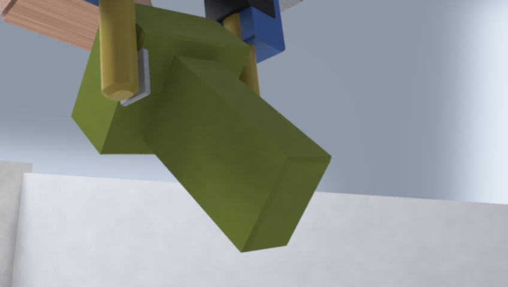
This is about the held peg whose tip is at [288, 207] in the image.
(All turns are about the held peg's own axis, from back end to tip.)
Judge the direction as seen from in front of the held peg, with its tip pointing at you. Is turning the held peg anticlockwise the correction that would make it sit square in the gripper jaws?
no
